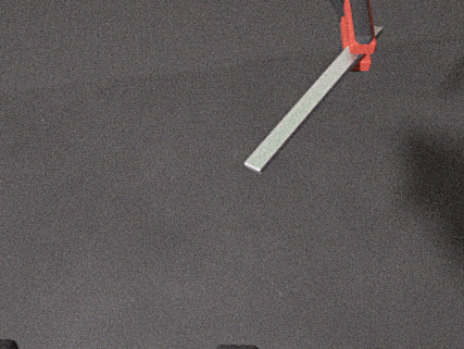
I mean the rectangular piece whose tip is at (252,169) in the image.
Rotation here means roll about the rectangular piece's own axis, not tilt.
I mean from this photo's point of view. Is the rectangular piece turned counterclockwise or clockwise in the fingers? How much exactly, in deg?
counterclockwise, 19°
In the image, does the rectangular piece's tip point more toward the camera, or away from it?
toward
